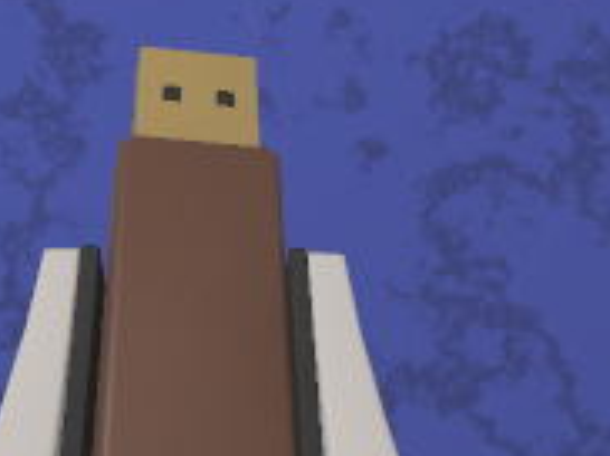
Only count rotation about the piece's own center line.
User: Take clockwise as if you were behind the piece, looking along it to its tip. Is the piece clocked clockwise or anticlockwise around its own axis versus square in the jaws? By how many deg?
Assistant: 8° clockwise
